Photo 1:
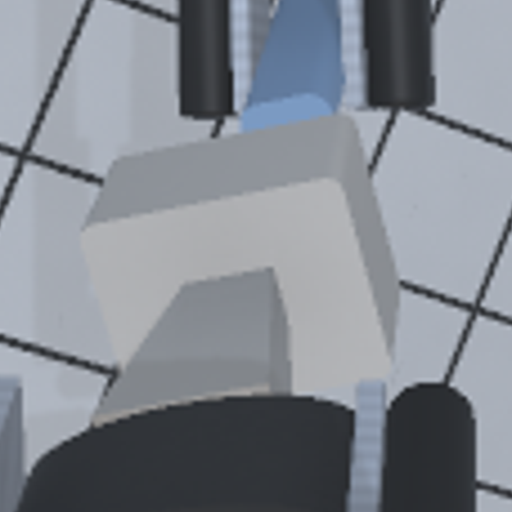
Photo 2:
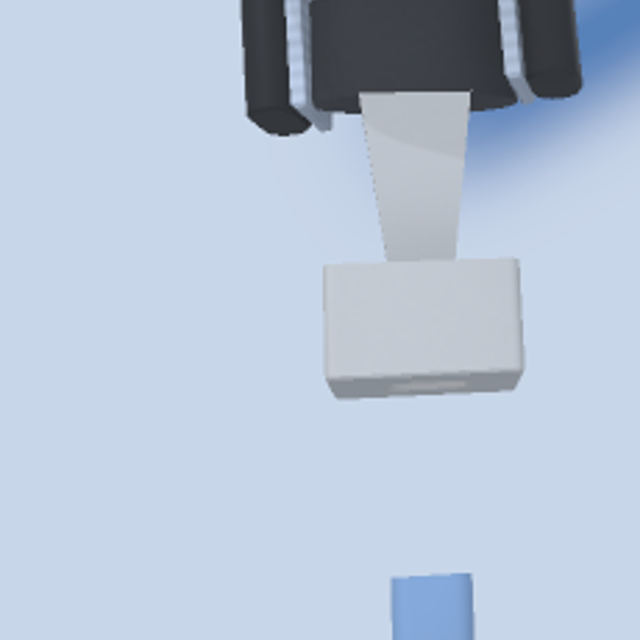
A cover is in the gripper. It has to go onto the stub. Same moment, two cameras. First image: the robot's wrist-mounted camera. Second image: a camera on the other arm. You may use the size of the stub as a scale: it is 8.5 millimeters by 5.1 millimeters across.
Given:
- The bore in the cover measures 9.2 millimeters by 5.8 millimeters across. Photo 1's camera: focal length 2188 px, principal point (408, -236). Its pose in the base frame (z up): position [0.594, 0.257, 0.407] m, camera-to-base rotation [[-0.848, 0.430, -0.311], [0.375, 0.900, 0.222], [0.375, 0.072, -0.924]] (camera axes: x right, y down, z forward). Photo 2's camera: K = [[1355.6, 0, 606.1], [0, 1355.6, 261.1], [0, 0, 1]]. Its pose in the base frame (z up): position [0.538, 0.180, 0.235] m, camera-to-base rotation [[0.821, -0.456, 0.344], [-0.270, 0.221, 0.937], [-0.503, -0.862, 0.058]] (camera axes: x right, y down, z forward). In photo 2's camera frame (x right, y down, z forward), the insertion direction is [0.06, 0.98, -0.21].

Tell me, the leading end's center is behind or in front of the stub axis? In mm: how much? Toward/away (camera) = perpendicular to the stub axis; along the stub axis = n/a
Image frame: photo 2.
0 mm
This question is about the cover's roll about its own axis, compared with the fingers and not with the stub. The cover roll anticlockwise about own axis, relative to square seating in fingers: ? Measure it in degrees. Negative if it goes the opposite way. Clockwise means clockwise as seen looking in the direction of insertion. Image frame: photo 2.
14
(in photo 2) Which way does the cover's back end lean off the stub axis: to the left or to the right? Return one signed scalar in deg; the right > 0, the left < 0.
0
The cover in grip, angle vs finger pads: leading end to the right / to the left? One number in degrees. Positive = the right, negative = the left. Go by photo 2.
-2
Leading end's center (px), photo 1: (256, 228)
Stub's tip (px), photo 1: (287, 124)
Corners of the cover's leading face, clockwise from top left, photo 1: (106, 158), (353, 108), (404, 297), (163, 343)
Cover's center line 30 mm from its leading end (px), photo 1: (199, 434)
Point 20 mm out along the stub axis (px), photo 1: (259, 229)
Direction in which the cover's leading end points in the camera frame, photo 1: [0.06, -0.26, 0.96]
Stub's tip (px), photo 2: (431, 575)
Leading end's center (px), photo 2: (426, 386)
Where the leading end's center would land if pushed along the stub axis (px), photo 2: (433, 575)
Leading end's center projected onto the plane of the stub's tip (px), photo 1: (285, 124)
